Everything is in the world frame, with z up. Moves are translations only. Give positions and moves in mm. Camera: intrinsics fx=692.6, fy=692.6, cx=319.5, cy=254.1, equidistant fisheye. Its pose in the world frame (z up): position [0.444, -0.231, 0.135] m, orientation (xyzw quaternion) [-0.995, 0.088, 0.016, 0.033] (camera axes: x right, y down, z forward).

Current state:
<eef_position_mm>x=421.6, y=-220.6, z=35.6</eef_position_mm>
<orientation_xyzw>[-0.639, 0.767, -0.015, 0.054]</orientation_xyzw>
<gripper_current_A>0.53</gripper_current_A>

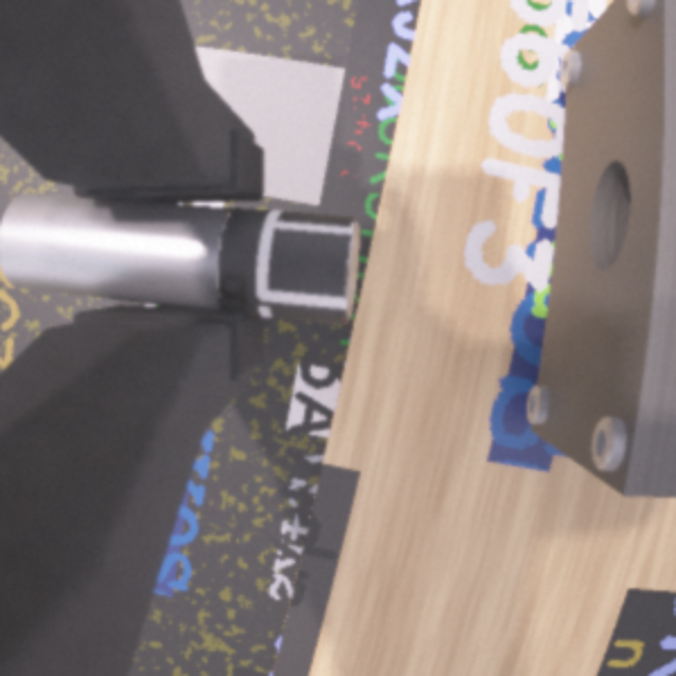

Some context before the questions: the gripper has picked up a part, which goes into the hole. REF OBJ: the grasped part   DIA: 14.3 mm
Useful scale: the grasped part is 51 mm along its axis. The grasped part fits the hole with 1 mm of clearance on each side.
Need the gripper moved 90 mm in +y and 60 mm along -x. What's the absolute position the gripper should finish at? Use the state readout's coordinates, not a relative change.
x=361.6, y=-130.6, z=35.6
